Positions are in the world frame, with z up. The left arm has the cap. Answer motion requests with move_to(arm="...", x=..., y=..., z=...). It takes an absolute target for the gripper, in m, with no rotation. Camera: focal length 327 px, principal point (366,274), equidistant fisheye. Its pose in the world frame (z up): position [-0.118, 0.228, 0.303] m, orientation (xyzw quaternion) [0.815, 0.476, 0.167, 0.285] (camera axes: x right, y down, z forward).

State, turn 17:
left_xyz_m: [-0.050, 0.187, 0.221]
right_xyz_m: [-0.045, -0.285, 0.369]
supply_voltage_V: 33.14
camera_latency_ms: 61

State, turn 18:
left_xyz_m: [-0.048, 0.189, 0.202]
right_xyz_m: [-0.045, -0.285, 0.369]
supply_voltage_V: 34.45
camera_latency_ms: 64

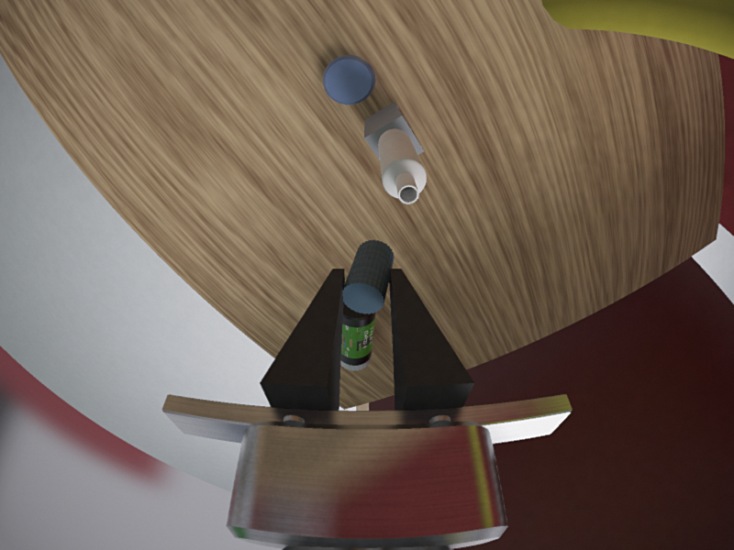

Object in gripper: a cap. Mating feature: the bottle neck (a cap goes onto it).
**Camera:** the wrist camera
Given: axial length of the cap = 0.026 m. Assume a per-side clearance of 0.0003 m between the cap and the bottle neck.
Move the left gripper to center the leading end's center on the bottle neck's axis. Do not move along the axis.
move_to(arm="left", x=-0.052, y=0.210, z=0.202)
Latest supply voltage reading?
34.45 V
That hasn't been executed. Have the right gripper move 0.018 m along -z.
move_to(arm="right", x=-0.045, y=-0.285, z=0.351)
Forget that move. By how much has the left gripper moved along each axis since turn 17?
[0.002, 0.002, -0.019]
